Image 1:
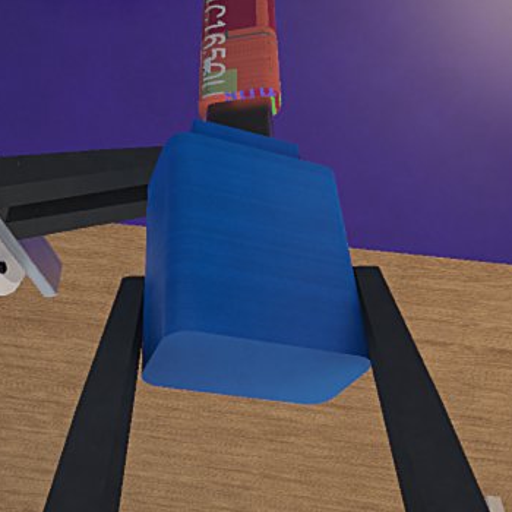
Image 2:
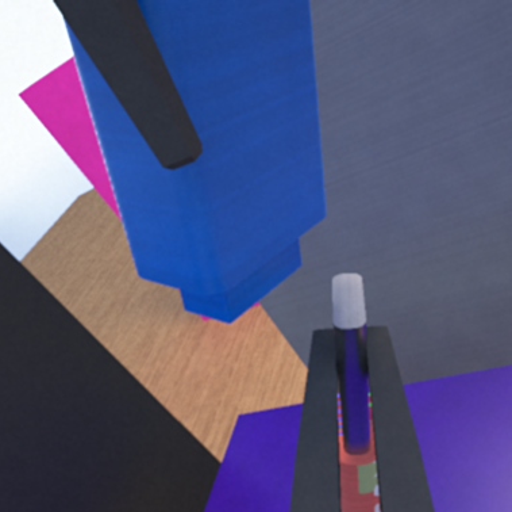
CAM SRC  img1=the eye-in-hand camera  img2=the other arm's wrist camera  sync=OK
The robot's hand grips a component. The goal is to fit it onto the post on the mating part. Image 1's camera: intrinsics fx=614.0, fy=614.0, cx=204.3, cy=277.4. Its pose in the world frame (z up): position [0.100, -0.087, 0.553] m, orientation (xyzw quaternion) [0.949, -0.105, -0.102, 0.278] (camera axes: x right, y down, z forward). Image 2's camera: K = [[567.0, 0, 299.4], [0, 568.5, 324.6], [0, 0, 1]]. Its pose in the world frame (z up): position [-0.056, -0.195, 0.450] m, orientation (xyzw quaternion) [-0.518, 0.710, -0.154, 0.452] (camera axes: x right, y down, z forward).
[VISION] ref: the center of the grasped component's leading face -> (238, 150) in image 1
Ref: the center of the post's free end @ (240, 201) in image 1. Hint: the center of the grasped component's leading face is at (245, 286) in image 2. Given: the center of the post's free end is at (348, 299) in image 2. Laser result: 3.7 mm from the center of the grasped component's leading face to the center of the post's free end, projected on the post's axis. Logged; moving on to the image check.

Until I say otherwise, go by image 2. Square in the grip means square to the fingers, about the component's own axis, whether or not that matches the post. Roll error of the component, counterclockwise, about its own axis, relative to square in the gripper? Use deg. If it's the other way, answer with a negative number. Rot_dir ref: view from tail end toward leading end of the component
-24
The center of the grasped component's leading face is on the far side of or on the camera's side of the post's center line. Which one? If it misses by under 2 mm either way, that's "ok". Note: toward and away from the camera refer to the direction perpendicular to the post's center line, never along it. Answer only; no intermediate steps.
Far side
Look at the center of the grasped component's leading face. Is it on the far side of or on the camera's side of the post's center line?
Far side
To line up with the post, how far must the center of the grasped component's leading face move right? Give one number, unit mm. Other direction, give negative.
26
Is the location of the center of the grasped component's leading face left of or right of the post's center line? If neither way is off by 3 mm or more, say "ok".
Left
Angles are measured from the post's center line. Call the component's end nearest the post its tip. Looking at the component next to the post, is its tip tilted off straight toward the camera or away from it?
Its tip is tilted off toward the camera.
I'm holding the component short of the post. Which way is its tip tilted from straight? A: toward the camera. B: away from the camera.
A
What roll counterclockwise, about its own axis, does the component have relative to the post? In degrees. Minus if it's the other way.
-31
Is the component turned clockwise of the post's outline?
Yes.
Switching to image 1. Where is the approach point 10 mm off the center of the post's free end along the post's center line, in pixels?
(241, 224)
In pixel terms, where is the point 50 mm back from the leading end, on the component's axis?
(249, 293)
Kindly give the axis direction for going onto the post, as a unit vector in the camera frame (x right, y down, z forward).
[0.02, -0.83, 0.56]
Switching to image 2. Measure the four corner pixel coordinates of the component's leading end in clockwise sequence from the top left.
(182, 310), (258, 255), (303, 265), (230, 325)
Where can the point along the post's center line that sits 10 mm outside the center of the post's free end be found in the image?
(346, 265)
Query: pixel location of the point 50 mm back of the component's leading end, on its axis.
(210, 83)
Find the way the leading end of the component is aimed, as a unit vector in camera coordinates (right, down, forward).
[0.10, 0.82, 0.56]
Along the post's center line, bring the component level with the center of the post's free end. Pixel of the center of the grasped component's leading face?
(248, 298)
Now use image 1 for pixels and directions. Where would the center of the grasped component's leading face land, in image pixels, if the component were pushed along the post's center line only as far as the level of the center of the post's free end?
(237, 141)
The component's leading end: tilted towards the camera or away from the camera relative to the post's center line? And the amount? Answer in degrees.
0 degrees
